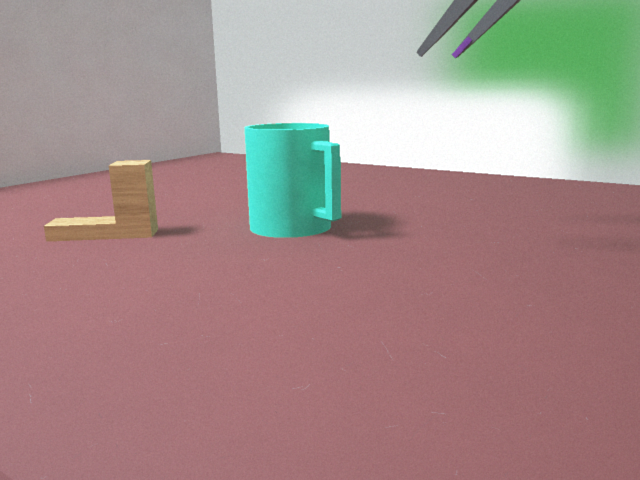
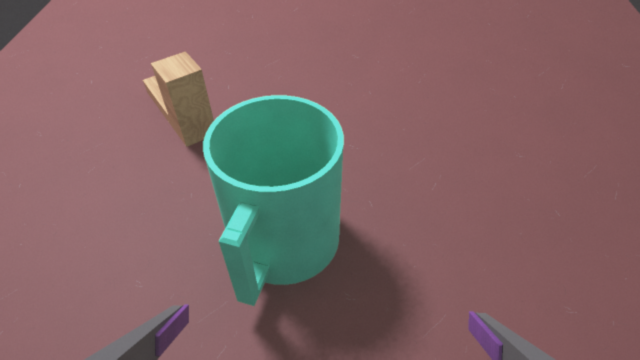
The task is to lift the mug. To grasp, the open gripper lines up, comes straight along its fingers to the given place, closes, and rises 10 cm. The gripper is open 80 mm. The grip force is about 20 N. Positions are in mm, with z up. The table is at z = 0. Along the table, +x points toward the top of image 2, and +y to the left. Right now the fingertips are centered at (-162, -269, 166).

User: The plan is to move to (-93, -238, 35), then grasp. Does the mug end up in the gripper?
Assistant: No

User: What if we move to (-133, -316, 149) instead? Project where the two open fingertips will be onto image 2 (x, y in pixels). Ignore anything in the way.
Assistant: (344, 257) and (568, 262)

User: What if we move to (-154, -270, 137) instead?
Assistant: (214, 326) and (444, 332)
